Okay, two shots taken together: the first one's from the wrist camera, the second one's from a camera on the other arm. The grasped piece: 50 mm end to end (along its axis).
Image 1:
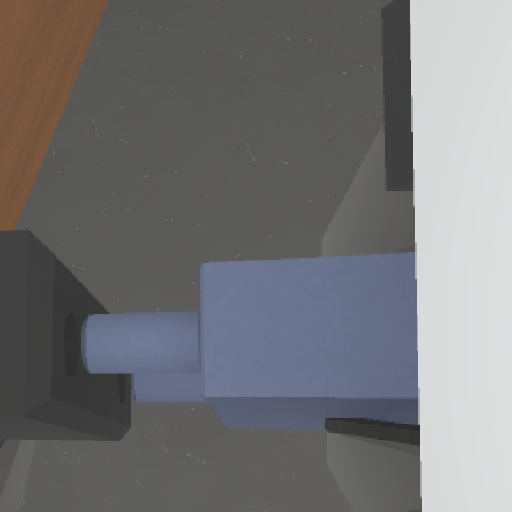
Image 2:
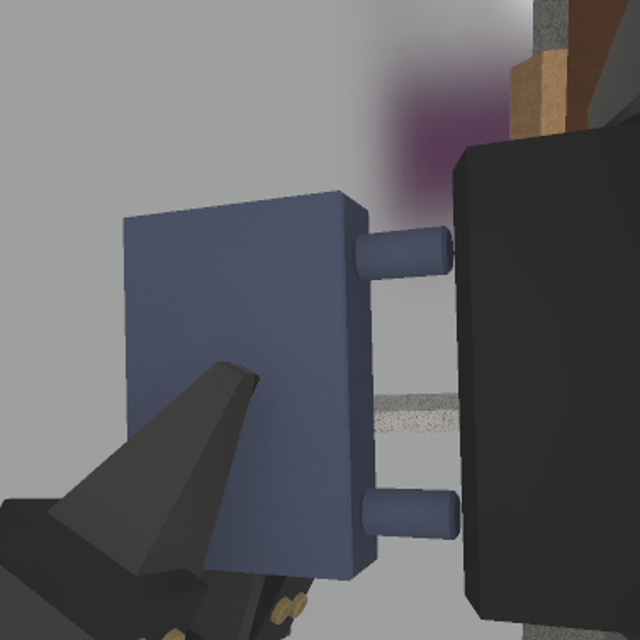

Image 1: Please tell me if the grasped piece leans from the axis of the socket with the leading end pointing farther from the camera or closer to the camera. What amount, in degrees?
0.0°

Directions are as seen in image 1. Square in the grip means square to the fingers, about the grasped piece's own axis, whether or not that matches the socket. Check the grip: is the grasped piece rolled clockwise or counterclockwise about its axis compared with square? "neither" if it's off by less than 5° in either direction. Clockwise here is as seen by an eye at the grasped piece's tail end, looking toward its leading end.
Clockwise

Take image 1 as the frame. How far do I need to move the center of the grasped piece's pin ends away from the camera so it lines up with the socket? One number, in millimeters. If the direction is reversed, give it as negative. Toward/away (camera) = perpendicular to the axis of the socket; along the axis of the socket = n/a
0

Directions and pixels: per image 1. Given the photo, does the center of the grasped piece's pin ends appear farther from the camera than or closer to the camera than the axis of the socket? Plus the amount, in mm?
0 mm

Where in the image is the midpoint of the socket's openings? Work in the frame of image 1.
(100, 365)

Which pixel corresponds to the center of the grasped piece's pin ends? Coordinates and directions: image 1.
(113, 364)

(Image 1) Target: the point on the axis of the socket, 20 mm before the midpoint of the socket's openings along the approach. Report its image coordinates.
(253, 364)

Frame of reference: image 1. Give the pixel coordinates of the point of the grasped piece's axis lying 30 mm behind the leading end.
(352, 362)

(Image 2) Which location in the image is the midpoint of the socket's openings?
(466, 380)

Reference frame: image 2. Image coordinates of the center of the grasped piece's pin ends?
(454, 382)

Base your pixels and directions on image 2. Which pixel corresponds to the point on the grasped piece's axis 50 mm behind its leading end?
(148, 389)

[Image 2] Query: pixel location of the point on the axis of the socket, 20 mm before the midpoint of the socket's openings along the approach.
(330, 384)

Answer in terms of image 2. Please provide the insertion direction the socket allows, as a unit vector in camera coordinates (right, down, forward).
[0.91, -0.03, -0.40]

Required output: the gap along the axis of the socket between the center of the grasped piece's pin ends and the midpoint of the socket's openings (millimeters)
2 mm

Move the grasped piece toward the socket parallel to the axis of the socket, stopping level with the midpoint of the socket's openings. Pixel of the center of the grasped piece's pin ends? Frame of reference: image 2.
(466, 381)

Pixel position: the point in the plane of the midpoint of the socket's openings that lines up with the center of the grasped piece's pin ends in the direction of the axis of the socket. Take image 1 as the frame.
(100, 364)
